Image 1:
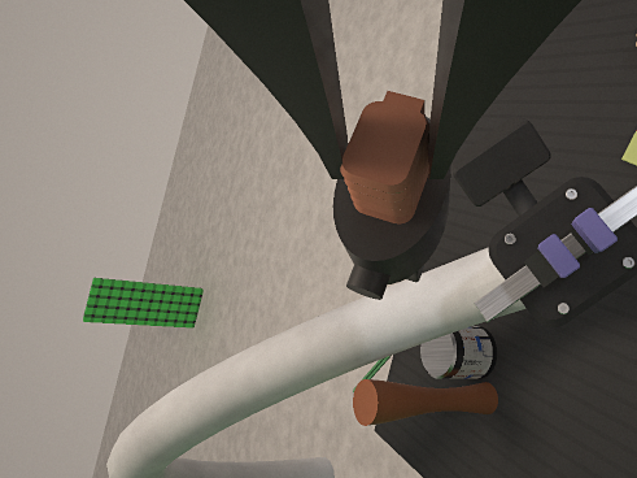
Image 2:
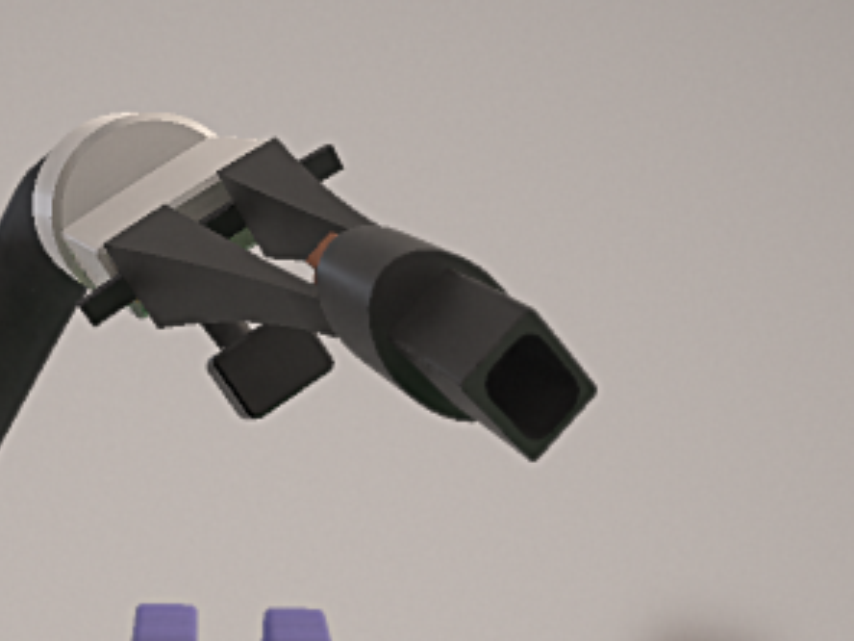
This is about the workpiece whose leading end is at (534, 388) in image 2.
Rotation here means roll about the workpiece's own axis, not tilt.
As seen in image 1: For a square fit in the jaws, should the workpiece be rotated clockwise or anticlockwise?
Anticlockwise
